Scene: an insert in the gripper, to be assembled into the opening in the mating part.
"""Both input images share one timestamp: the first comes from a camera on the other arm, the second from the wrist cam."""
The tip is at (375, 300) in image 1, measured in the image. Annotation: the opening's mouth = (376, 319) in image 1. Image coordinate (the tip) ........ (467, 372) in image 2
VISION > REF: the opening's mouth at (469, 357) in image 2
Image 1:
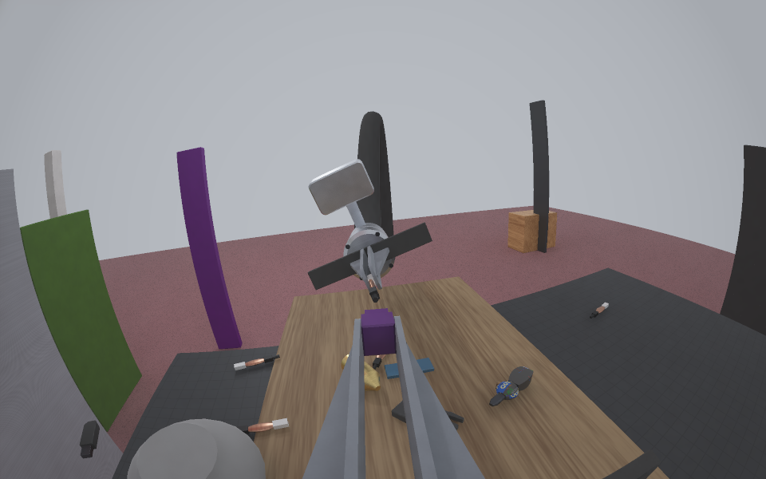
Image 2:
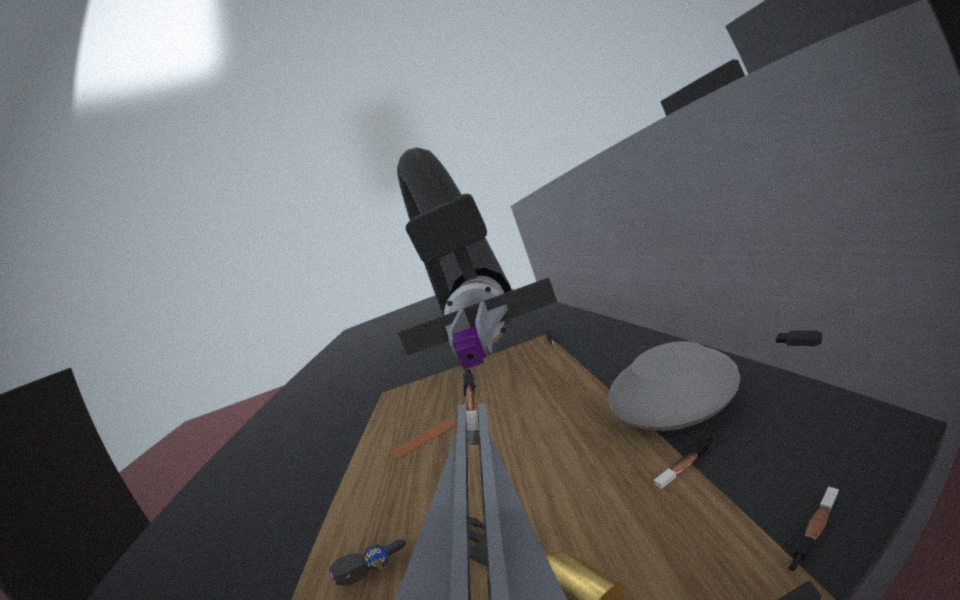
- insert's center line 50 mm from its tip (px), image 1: (371, 278)
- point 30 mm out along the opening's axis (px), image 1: (375, 300)
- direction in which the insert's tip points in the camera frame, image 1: [0.09, 0.11, -0.99]
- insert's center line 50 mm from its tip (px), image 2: (473, 435)
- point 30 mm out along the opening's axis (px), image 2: (470, 384)
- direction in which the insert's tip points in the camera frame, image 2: [-0.07, -0.26, 0.96]
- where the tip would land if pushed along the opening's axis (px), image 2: (467, 352)
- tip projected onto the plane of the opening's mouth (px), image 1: (377, 314)

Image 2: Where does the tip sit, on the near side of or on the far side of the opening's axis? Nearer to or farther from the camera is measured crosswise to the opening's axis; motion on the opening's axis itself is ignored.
near side

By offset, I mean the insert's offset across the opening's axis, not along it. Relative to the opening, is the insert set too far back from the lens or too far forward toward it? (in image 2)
Too far forward toward the lens, 2.7 mm.

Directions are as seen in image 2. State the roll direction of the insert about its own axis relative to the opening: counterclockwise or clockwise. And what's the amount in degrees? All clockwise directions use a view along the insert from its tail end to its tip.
Unclear from this view: probably between 29 degrees clockwise and 6 degrees counterclockwise. A closer look or another angle would help.

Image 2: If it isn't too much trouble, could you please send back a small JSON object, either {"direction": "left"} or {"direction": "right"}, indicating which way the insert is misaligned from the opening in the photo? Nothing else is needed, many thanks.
{"direction": "left"}

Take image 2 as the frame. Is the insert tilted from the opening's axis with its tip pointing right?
no

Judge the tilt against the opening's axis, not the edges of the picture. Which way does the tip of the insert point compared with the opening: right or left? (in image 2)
Left
